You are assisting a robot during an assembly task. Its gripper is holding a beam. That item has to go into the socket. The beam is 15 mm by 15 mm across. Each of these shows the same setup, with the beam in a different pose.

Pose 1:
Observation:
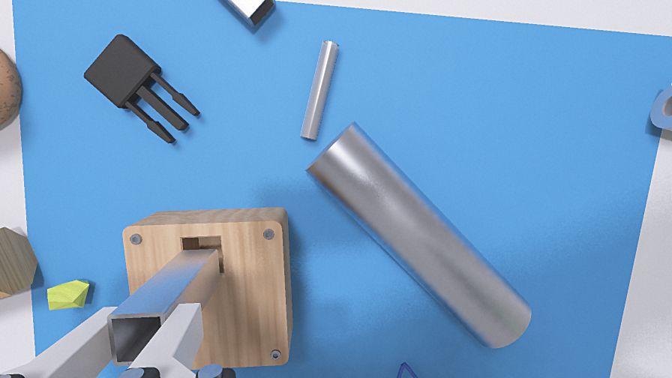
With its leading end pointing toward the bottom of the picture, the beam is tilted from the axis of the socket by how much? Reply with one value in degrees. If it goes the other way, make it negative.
0

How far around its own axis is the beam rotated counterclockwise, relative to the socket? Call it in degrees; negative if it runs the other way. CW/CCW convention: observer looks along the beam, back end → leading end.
0

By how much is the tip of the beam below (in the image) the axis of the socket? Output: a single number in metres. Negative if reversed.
0.003

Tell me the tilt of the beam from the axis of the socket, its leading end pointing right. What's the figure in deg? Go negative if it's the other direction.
0
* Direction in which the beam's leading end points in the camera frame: [-0.04, -0.16, 0.99]
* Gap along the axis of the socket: 0.004 m

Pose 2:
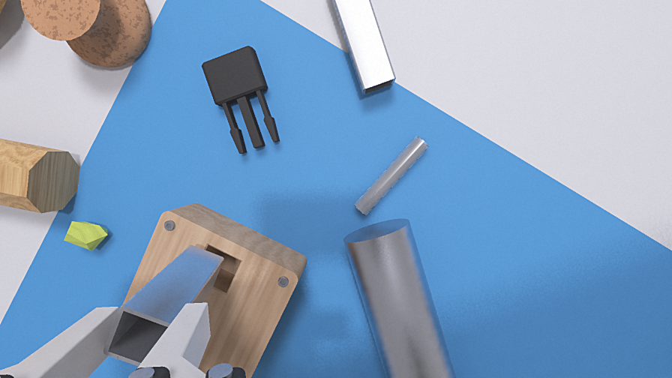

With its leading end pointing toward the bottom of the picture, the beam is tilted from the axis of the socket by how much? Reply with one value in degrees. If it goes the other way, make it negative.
-4

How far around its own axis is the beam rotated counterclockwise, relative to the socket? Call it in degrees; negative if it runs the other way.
2

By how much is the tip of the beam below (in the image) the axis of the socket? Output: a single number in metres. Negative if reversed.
-0.003

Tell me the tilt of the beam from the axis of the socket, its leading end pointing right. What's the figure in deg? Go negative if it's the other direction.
-7
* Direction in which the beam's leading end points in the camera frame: [-0.04, -0.16, 0.99]
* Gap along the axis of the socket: 0.008 m

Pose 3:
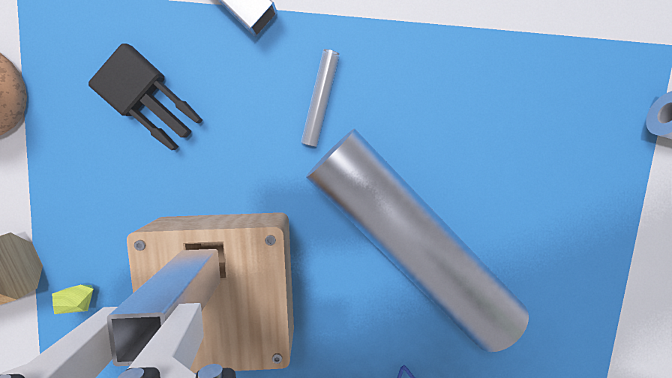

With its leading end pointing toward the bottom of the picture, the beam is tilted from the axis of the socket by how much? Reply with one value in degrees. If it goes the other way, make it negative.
0

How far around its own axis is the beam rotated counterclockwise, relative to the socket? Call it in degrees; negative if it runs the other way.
0

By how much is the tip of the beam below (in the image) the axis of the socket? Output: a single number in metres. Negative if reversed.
0.000

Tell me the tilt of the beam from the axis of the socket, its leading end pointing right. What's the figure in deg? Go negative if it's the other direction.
0
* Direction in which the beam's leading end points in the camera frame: [-0.04, -0.16, 0.99]
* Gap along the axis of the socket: 0.006 m

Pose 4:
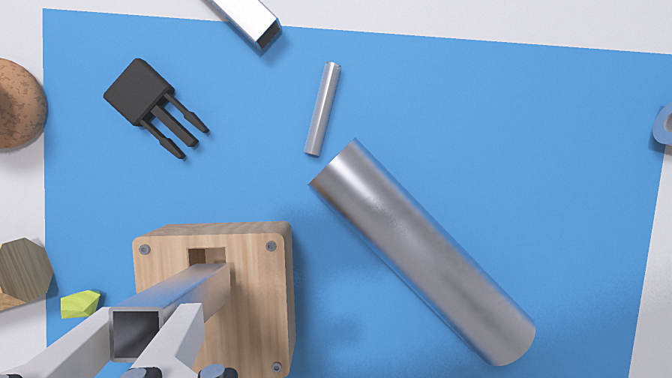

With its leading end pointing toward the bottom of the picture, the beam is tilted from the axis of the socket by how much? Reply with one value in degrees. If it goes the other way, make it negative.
5

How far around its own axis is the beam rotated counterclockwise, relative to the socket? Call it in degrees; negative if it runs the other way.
0

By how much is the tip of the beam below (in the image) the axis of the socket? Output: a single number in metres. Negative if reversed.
0.004

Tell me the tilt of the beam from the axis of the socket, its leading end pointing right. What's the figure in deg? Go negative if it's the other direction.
3
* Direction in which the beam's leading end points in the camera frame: [0.05, -0.02, 1.00]
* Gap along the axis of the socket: 0.009 m

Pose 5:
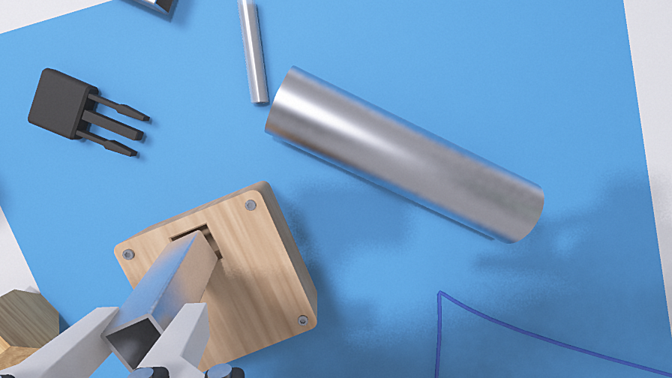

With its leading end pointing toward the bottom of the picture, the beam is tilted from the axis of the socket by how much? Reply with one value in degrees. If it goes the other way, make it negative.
-9

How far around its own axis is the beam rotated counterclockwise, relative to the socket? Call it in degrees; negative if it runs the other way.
2

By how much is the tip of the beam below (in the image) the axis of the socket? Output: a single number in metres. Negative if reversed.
0.000

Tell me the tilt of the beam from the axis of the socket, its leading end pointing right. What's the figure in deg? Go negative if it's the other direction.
-3
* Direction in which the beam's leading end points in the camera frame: [-0.10, -0.31, 0.94]
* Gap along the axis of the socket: 0.004 m

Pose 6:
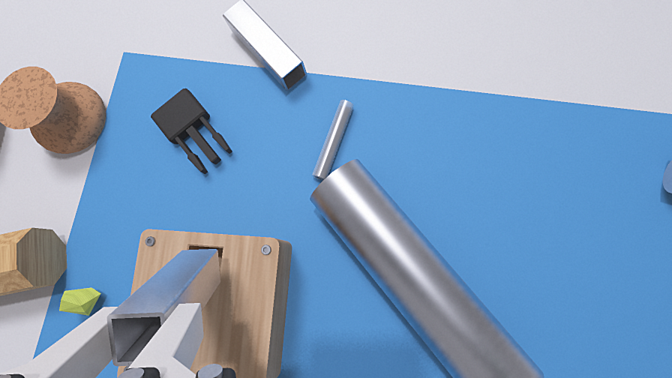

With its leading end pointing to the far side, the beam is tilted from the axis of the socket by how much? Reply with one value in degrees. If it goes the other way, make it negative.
7

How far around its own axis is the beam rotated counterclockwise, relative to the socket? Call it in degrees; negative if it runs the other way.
5

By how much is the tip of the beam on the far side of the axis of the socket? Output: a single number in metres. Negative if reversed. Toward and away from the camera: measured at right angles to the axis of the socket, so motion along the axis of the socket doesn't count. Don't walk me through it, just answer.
-0.005

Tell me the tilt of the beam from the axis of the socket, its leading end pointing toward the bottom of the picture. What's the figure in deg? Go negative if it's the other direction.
-21
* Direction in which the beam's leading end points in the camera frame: [-0.04, -0.16, 0.99]
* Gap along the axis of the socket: 0.013 m

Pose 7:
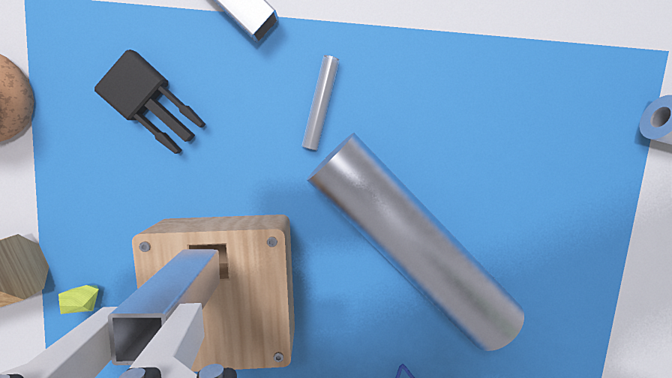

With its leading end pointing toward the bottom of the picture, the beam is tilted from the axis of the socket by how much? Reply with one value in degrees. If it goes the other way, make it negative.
0

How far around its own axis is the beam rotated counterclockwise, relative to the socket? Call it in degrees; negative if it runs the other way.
-2

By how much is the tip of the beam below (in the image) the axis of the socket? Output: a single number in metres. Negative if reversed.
-0.002

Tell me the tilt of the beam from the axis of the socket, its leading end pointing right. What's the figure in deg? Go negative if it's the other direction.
0
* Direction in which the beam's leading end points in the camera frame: [-0.04, -0.16, 0.99]
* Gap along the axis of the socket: 0.010 m

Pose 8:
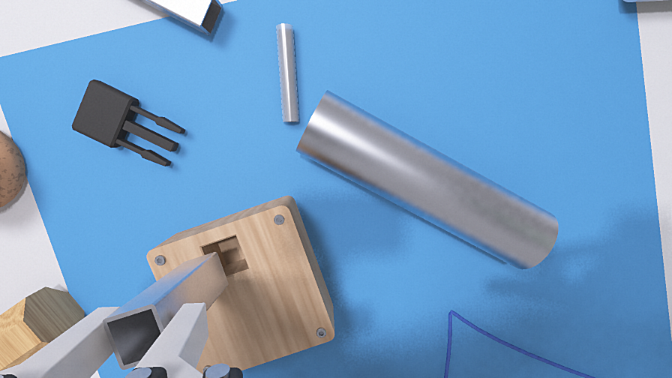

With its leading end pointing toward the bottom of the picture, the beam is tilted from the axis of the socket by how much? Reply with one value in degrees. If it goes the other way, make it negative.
3

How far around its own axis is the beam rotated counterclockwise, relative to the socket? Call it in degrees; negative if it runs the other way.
-1

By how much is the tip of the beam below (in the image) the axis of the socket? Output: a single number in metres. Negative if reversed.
0.003

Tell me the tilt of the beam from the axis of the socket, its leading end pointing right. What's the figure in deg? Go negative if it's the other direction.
2
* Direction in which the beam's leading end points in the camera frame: [0.00, -0.10, 1.00]
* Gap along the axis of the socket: 0.009 m
